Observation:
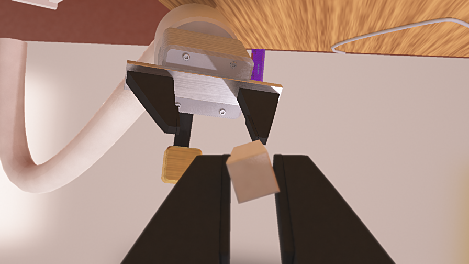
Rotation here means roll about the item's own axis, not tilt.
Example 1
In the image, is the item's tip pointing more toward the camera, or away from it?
Away
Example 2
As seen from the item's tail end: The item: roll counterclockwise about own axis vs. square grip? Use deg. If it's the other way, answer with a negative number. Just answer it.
17
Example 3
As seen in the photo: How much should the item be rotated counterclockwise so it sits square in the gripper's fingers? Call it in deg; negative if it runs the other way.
-17
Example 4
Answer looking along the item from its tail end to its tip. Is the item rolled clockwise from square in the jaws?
No
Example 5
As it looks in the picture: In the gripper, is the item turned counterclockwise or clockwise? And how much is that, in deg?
17° counterclockwise
